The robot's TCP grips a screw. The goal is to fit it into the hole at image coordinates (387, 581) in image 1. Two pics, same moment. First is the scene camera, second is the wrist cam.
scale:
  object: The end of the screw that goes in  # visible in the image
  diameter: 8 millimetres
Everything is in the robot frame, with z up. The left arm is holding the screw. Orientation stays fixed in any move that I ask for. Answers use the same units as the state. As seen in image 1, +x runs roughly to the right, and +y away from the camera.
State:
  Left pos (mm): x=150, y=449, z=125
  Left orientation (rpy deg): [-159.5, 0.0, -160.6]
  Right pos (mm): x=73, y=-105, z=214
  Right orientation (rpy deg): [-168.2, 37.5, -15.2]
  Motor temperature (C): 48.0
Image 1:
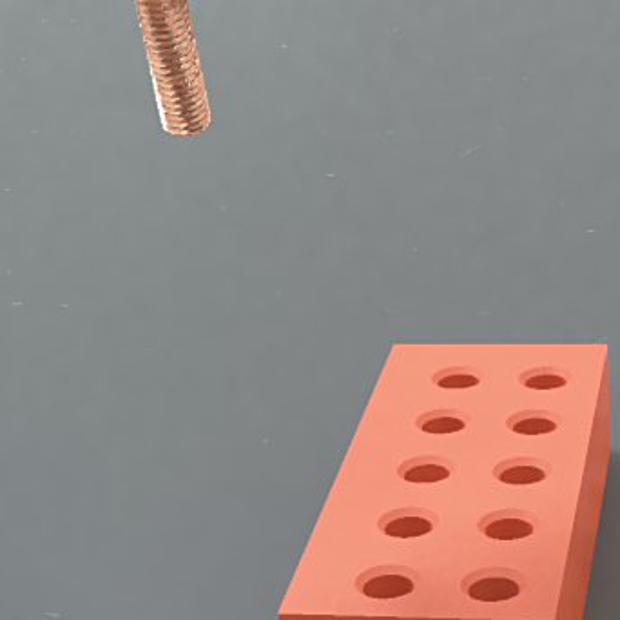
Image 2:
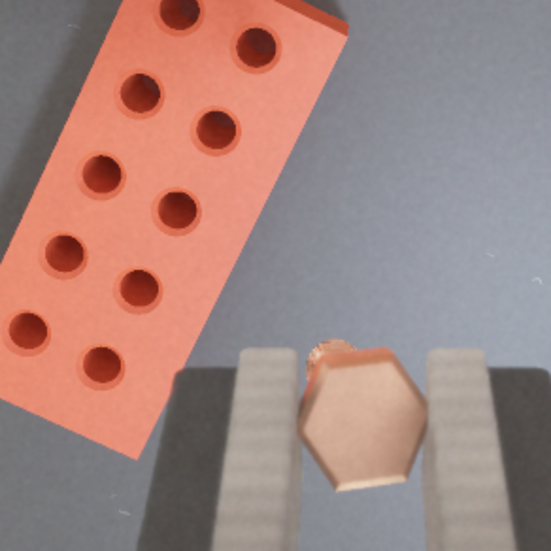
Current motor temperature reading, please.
48.0 C
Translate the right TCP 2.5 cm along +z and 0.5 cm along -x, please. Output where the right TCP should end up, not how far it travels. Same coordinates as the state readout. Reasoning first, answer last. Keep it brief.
Now at x=73, y=-105, z=214
Move by x=-5, y=0, z=25
x: 73 - 5 = 68
y: -105 + 0 = -105
z: 214 + 25 = 239
Answer: x=68, y=-105, z=239
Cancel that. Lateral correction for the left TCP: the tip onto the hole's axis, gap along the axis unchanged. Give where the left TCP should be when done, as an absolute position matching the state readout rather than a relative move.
x=178, y=422, z=125
